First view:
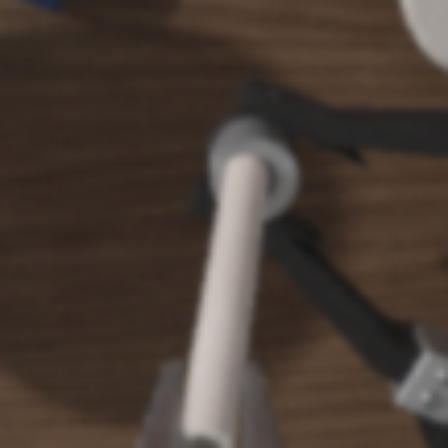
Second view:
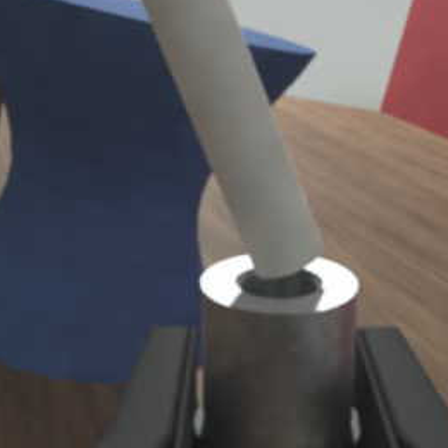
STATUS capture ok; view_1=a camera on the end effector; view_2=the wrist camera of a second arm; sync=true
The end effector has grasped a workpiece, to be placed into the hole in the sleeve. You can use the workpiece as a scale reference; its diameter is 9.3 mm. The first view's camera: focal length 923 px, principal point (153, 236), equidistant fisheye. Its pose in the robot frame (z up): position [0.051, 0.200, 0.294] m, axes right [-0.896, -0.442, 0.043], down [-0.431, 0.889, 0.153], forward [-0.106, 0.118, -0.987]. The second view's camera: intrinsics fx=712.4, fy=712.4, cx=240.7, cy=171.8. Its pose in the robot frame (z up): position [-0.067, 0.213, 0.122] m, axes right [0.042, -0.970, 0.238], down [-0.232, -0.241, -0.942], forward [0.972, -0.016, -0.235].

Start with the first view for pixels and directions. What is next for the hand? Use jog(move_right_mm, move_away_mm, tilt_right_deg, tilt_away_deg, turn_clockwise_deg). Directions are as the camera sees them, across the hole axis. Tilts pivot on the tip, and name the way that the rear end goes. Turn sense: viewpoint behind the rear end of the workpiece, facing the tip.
jog(1.5, 2.6, 9, -20, 0)
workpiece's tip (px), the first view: (246, 172)
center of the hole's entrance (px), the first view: (254, 180)
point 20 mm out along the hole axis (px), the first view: (258, 210)
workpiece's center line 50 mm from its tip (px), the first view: (221, 340)
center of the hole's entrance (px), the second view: (278, 280)
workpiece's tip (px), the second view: (289, 258)
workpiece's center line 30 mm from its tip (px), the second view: (198, 33)
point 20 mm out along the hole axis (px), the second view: (280, 119)
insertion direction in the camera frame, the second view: [0.00, 0.97, 0.23]
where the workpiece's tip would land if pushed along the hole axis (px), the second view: (288, 272)
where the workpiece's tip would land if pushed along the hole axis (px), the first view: (246, 169)
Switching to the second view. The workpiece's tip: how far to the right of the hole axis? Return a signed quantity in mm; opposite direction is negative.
1
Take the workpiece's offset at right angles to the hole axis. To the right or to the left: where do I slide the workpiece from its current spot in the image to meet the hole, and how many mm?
To the left, 1 mm
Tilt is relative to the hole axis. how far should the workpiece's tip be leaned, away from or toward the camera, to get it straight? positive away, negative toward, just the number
-4.1°
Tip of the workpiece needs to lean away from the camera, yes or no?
No
